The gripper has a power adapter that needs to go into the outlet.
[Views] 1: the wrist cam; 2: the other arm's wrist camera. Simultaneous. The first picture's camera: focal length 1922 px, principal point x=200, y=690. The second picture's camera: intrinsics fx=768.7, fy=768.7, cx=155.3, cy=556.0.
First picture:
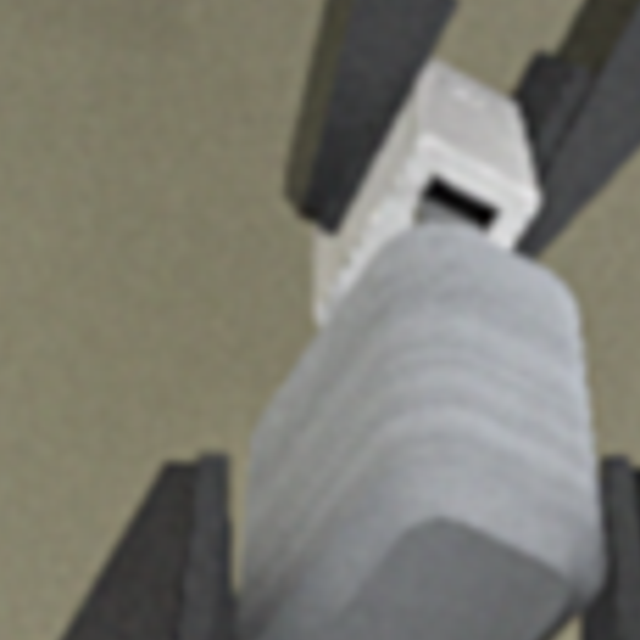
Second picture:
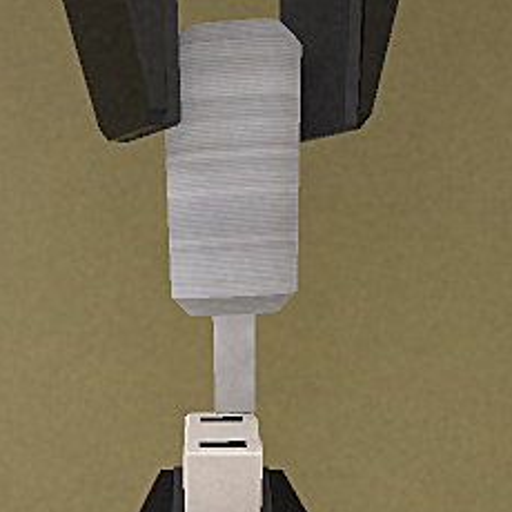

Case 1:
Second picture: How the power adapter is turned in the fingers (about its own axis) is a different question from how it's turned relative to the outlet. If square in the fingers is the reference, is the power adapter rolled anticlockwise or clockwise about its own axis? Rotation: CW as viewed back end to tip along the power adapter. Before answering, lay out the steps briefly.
Across its tip, its midline runs from x=215, y=406 to x=253, y=405
Square in the fingers, that would run from x=217, y=408 to x=250, y=403
So it's rolled about 30° clockwise
Answer: clockwise
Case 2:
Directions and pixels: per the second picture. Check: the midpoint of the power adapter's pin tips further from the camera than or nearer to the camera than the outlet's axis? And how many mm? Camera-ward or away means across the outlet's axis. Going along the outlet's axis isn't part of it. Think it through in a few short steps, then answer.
The second picture: tip at x=234, y=405, outlet at x=222, y=431
The first picture: tip at x=407, y=272, outlet at x=423, y=261
Let g be the gap along the axis, d the offset away from the second picture's camera, and s the offset to the right in the second picture
s ≈ 2.0 mm
In the second picture it looks 4.2 mm out along the axis: 0.94 g + 0.33 d = 4.2
In the first picture it looks -1.5 mm across the axis (right is positive): -0.63 d - 0.78 s = -1.5
Solving: g = 4.5 mm, d = -0.1 mm
Answer: 0.1 mm nearer
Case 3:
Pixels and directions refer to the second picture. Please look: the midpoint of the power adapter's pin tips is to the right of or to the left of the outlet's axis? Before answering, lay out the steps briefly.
Tip at x=234, y=405, outlet at x=222, y=431
Gap along the axis ≈ 4.5 mm
Pushed straight in, it lands at x=233, y=431
Its miss has a component of 11.6 px to the right
Scale that way ≈ 5.88 px/mm
Offset = 11.6 / 5.88 = 2.0 mm
Answer: right
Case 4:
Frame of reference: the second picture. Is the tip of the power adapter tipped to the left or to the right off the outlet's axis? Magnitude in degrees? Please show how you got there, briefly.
Tip at x=234, y=405
50 mm back along its center line: x=229, y=58
If it were straight, that would be at x=241, y=50
The difference has a component of 11.5 px to the left
At about 7.17 px/mm, that's 11.5 / 7.17 = 1.6 mm
Its back end leans asin(1.6 / 50) = 2° that way, so its tip points to the right
Answer: 2° right
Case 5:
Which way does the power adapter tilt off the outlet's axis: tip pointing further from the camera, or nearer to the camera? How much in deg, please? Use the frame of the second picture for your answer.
7° nearer
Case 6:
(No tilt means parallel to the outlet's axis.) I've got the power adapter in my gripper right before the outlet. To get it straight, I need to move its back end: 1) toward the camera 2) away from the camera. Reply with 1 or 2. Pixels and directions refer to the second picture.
1
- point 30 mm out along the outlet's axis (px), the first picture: x=440, y=420
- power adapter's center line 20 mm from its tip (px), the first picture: x=408, y=400
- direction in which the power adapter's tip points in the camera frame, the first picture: [0.08, -0.69, 0.72]
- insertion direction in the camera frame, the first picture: [0.05, -0.60, 0.80]
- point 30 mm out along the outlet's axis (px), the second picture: x=224, y=242
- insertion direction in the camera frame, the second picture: [0.03, 0.88, 0.48]
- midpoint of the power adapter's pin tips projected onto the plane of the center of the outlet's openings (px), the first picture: x=405, y=251
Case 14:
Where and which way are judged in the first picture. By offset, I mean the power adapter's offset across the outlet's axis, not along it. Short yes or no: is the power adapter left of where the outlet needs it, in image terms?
Yes
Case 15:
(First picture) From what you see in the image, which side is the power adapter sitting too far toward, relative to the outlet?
The left
